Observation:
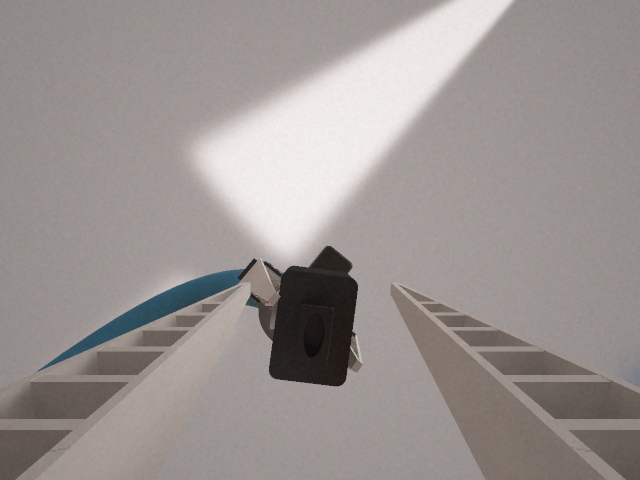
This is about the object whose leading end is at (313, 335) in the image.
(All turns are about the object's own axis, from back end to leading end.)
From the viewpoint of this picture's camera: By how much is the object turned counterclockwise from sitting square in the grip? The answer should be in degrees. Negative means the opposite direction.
+31
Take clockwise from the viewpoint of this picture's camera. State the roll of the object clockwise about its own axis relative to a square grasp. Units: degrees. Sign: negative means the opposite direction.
-31
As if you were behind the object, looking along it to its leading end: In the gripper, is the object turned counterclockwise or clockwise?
Clockwise
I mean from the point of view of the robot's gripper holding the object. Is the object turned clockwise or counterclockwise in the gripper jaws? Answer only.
Clockwise
